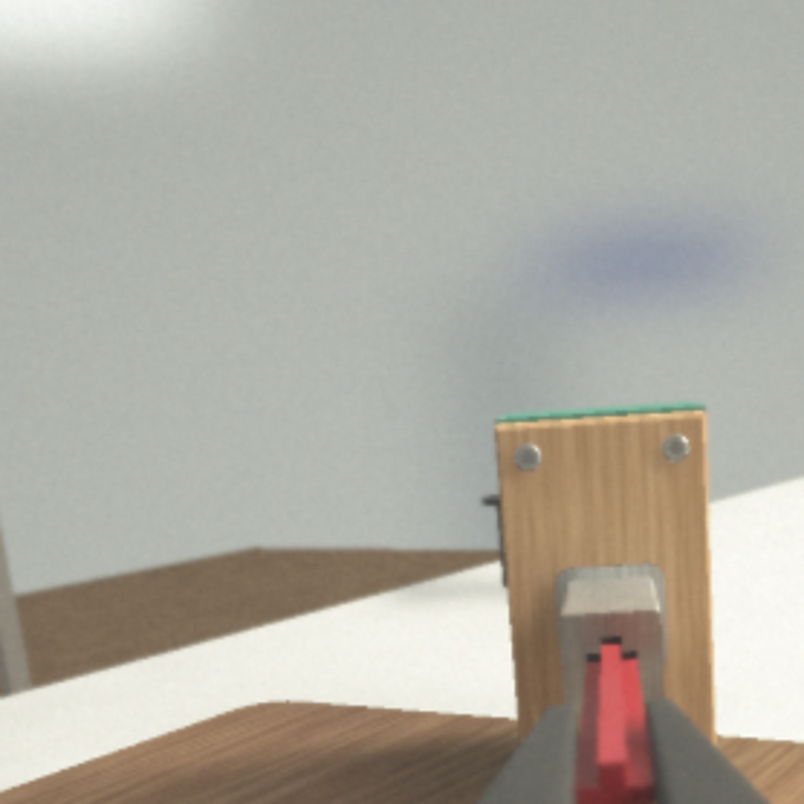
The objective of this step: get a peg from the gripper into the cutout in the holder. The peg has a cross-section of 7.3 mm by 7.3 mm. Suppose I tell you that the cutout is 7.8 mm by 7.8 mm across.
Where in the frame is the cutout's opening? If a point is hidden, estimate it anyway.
[612, 662]
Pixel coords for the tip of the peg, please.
[612, 669]
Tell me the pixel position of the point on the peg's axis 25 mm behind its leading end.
[612, 704]
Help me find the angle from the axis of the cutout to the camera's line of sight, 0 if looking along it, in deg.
12 degrees
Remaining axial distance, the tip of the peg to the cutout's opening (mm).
Hard to tell from nearly end-on: probably 0 to 10 mm. A look from the side would settle it.
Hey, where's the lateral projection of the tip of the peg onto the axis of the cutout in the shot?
[612, 674]
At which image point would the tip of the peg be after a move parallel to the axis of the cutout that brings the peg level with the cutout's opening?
[612, 658]
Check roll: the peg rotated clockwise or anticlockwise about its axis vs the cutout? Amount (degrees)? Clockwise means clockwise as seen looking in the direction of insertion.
0 degrees
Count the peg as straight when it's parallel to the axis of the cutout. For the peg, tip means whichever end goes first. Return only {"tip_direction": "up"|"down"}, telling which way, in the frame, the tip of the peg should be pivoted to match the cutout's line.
{"tip_direction": "up"}
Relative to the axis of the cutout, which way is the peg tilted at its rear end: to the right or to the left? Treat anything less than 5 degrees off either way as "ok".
ok
